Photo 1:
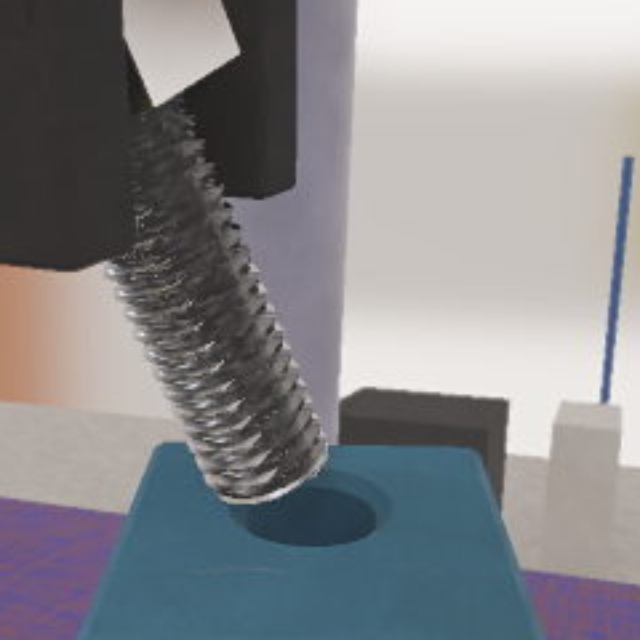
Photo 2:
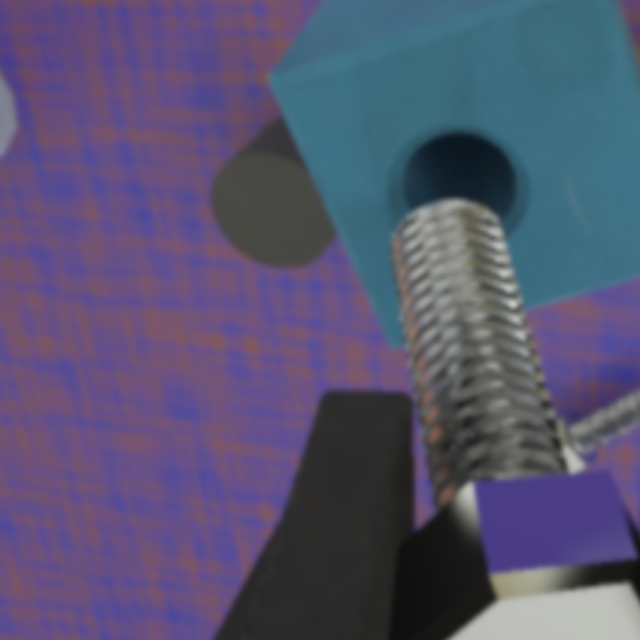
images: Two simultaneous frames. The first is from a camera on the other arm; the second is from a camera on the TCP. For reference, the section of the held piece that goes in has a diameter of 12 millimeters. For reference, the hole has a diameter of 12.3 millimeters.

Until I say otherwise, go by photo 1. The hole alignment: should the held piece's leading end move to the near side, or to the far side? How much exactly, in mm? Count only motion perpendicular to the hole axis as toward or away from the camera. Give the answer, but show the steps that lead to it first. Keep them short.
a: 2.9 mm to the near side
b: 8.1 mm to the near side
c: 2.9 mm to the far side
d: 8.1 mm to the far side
Photo 1: tip at (271, 469), hole at (310, 504)
Photo 2: tip at (445, 238), hole at (458, 190)
Let g be the gap along the axis, d the offset away from photo 1's camera, and s the offset to the right in photo 1
s ≈ -3.7 mm
In photo 1 it looks 3.2 mm out along the axis: 0.88 g + 0.48 d + 0.01 s = 3.2
In photo 2 it looks -0.5 mm across the axis (right is positive): -0.85 d - 0.52 s = -0.5
Solving: g = 2.1 mm, d = 2.9 mm
Final answer: a

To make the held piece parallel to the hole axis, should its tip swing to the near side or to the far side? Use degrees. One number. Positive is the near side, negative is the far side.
8

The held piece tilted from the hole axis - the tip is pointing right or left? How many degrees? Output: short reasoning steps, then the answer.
Tip at (271, 469)
20 mm back along its center line: (185, 280)
If it were straight, that would be at (270, 257)
The difference has a component of 83.8 px left
At about 11.97 px/mm, that's 83.8 / 11.97 = 7.0 mm
Its rear end leans asin(7.0 / 20) = 20° that way, so its tip points right
Final answer: Right, 20°

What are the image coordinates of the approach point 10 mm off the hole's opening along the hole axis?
(312, 403)

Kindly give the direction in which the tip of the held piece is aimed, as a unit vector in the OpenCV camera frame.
[0.33, 0.81, 0.49]

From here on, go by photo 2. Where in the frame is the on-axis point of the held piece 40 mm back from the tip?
(529, 610)

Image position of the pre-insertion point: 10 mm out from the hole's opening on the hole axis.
(450, 236)

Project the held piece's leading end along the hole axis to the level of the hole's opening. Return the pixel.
(447, 228)

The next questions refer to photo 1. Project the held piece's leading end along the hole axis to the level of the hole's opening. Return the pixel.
(271, 489)
